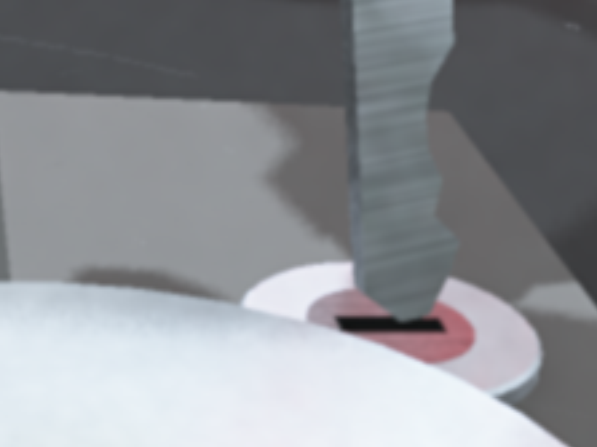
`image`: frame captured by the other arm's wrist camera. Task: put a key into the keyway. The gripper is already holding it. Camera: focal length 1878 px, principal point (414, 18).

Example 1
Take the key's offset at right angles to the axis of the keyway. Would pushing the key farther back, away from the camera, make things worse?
No

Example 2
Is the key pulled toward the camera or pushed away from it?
pulled

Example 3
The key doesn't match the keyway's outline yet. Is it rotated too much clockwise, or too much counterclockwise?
It's rotated too much counterclockwise.

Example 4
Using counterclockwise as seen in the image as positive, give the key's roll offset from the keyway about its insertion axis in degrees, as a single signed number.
11

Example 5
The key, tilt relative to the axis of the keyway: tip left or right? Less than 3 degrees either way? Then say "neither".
Right

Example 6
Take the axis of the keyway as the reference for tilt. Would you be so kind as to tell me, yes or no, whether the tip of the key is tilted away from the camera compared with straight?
Yes

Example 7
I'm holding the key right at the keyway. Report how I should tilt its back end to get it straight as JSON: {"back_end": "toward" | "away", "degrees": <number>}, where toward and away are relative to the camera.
{"back_end": "away", "degrees": 2}
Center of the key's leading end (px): (409, 312)
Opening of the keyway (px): (390, 325)
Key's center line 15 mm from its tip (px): (403, 138)
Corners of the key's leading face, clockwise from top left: (388, 309), (417, 303), (430, 314), (400, 321)
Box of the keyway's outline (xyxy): [333, 316, 448, 334]
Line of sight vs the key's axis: 64 degrees
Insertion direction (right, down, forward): [-0.13, 0.95, 0.27]
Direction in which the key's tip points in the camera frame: [0.03, 0.95, 0.30]
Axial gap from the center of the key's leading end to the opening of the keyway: 4.5 mm
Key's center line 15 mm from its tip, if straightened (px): (434, 138)
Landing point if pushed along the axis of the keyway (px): (401, 362)
